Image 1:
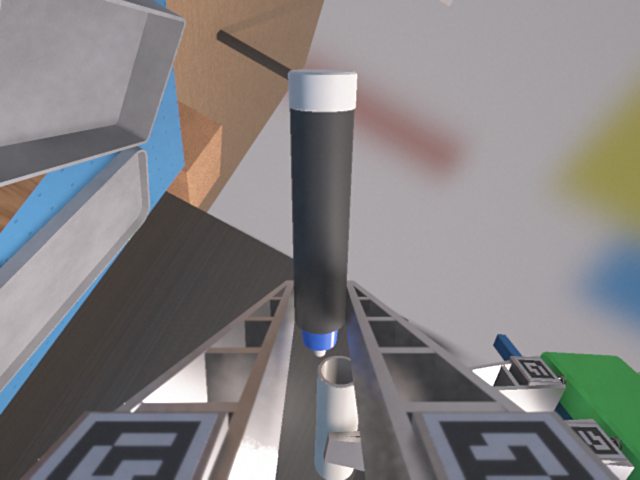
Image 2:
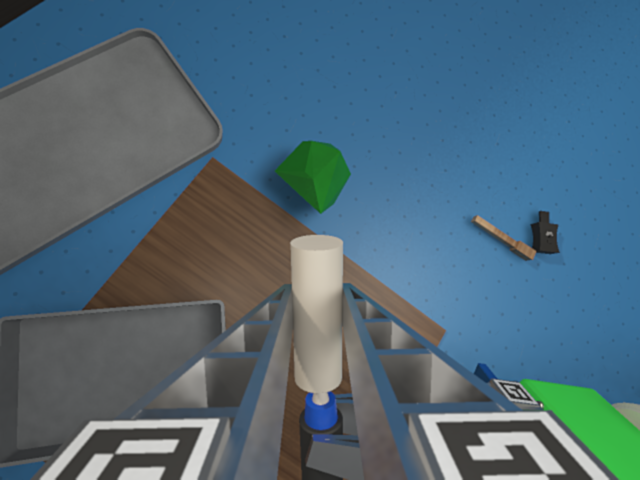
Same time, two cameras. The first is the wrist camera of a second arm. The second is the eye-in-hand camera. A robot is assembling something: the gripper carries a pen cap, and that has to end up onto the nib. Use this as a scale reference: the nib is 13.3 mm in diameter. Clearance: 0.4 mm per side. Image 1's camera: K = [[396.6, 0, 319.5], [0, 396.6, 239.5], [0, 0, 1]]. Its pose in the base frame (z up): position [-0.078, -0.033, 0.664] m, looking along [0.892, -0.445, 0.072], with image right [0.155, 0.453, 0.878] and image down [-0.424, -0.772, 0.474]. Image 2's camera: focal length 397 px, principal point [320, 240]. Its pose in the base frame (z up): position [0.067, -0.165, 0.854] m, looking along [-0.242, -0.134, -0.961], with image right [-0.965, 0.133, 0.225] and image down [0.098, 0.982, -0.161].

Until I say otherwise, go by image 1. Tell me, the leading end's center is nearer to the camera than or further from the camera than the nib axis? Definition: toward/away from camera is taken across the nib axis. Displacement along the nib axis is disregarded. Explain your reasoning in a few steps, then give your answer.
Image 1: leading end at [340, 370], nib at [319, 352]
Image 2: leading end at [318, 378], nib at [320, 386]
Let g be the gap along the axis, d the offset away from image 1's camera, and s the offset to the right in image 1
s ≈ 7.9 mm
In image 1 it looks 6.5 mm out along the axis: 0.75 g - 0.66 d + 0.02 s = 6.5
In image 2 it looks -0.7 mm across the axis (right is positive): -0.99 d + 0.14 s = -0.7
Solving: g = 10.1 mm, d = 1.8 mm
=> Further
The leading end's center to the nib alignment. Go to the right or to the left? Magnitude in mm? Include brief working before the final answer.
Leading end at [340, 370], nib at [319, 352]
Gap along the axis ≈ 10.0 mm
Pushed straight on, it lands at [340, 350]
Its miss has a component of 21.3 px to the right
Scale that way ≈ 2.71 px/mm
Offset = 21.3 / 2.71 = 7.9 mm
=> Left, 7.9 mm
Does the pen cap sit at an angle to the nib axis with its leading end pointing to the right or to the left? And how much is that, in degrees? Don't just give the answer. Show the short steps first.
Leading end at [340, 370]
30 mm back along its center line: [336, 426]
If it were straight, that would be at [337, 425]
The difference has a component of 1.3 px to the left
At about 2.42 px/mm, that's 1.3 / 2.42 = 0.5 mm
Its rear end leans asin(0.5 / 30) = 1° that way, so its leading end points to the right
=> Right, 1 degree
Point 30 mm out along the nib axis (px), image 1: [318, 411]
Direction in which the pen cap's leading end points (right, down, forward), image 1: [0.03, -0.91, -0.42]
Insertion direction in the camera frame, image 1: [0.01, -0.90, -0.43]
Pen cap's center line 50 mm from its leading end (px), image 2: [316, 248]
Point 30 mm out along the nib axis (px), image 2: [318, 318]
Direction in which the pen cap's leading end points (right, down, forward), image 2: [0.01, 0.96, 0.29]
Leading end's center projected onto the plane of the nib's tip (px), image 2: [318, 400]
